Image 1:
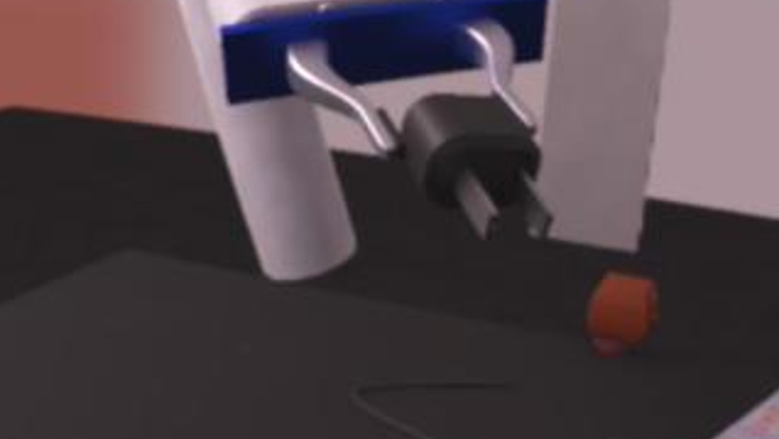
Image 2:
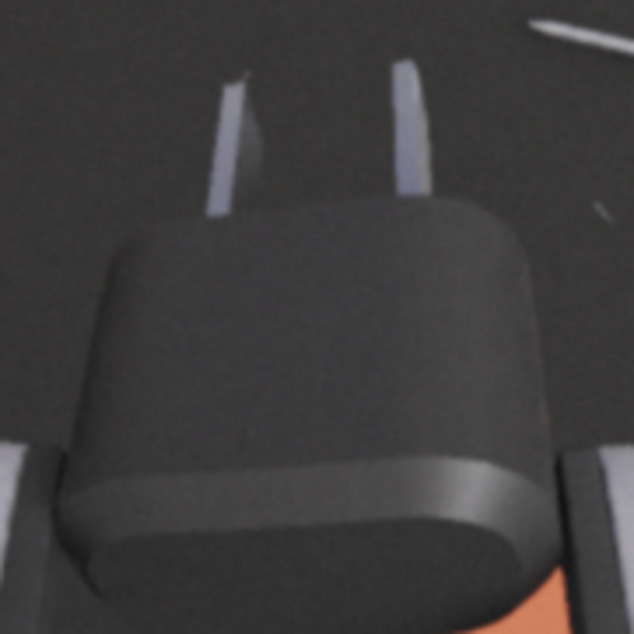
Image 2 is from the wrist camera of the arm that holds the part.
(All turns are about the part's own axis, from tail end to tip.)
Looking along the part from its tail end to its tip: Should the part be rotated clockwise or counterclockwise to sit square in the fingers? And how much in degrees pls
11° clockwise
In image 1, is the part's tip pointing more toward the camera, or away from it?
Toward
